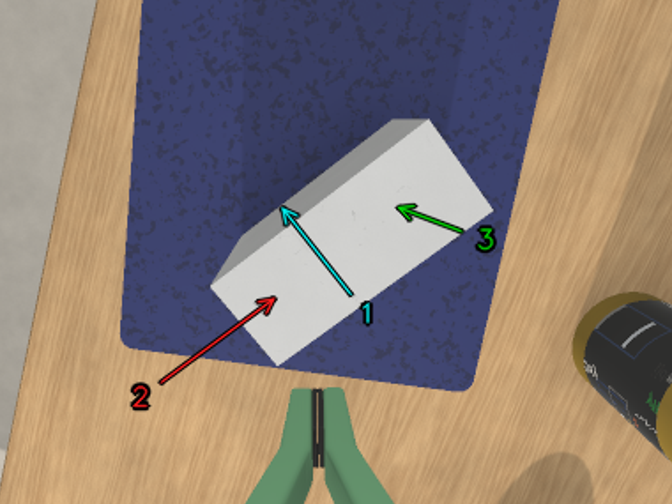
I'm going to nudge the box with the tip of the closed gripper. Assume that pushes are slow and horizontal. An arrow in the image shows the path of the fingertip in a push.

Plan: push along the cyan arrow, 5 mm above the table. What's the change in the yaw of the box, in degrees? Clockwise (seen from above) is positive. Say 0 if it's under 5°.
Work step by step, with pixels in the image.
The push goes from (350, 294) to (282, 208).
In the image, it goes mostly up.
The center of mass is at (342, 225). Projected to the push's height, it's at (338, 211).
The push's line passes left of the center of mass.
Pushing up, left of the center of mass, turns it clockwise.
Answer: 46
